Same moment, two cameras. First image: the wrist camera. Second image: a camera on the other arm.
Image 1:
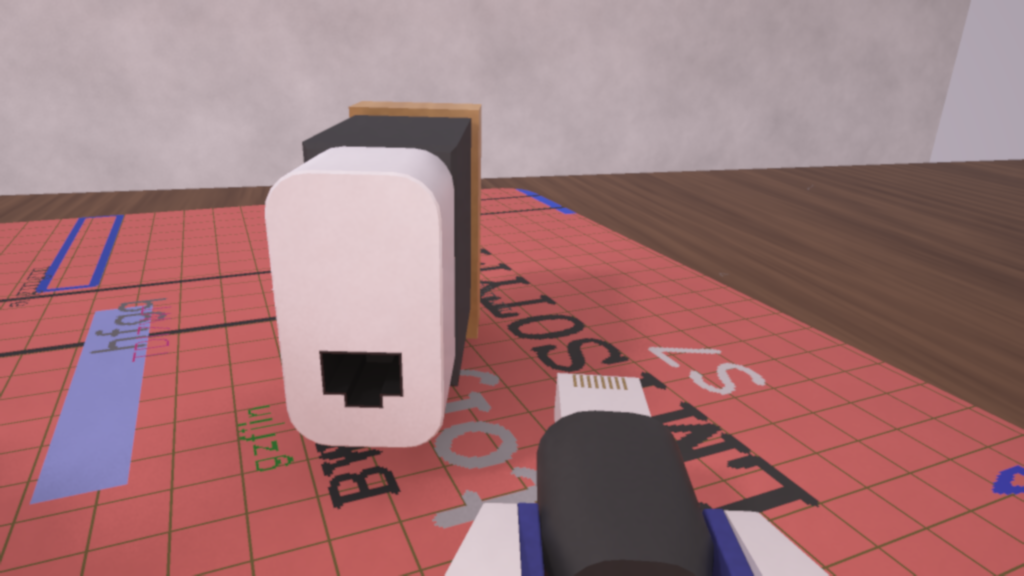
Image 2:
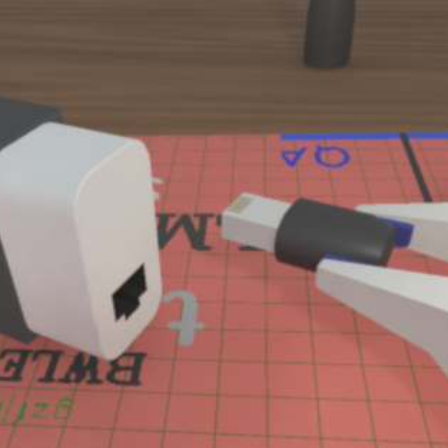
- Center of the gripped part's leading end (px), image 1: [595, 394]
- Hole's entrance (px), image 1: [361, 373]
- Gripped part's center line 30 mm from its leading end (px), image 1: [622, 541]
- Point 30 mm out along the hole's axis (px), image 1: [305, 499]
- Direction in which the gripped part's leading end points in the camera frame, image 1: [0.03, -0.37, 0.93]
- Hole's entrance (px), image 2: [129, 292]
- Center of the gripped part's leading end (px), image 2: [232, 214]
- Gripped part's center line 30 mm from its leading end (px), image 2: [350, 245]
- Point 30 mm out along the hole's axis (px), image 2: [256, 333]
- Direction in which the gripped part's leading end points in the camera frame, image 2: [-0.85, -0.32, 0.42]
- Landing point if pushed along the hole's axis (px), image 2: [206, 208]
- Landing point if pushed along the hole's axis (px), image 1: [590, 371]

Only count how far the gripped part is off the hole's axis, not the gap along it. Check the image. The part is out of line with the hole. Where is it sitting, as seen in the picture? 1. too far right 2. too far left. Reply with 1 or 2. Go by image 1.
1

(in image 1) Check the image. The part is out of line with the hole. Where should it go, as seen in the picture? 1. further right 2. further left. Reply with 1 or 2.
2

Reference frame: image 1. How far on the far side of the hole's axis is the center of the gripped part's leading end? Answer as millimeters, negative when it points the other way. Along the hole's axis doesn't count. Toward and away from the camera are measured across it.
-5

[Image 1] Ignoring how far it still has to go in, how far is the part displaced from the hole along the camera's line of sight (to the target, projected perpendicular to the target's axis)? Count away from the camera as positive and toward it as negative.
-5 mm

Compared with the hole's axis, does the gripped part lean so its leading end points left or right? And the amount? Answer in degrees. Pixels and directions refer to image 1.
Right, 1°
